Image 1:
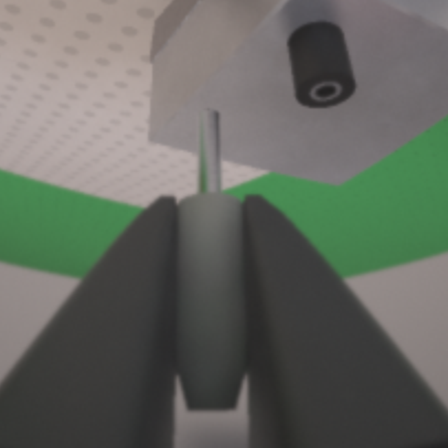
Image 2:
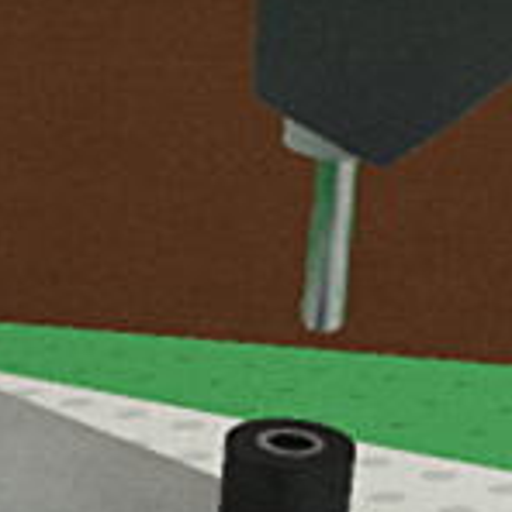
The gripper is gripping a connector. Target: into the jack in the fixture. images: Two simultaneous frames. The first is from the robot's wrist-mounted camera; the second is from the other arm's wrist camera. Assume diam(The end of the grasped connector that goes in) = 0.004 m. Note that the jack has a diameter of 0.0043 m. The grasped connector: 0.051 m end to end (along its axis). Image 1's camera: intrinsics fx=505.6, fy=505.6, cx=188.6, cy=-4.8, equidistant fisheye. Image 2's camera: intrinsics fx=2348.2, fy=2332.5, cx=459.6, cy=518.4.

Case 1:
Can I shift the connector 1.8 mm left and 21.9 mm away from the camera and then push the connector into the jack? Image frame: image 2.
Not yet. That move goes the wrong way. Shift the connector 1.8 mm left and 21.9 mm toward the camera. Then guide it straight in.
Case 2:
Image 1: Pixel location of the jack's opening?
(325, 91)
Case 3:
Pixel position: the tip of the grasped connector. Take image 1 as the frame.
(208, 112)
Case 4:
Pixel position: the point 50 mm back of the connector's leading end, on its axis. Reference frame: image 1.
(211, 403)
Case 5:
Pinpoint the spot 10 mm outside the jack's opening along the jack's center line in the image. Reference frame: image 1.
(334, 137)
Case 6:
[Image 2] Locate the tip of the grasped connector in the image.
(321, 326)
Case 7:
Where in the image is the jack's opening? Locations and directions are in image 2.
(290, 442)
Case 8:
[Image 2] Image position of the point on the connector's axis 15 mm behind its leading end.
(336, 176)
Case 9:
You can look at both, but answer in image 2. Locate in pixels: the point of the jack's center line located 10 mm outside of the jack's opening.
(300, 336)
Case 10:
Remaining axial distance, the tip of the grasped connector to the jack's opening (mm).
3.5 mm
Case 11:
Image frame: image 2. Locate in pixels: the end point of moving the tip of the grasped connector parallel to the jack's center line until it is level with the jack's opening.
(318, 360)
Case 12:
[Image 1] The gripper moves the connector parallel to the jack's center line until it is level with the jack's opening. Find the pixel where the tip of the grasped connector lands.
(208, 96)
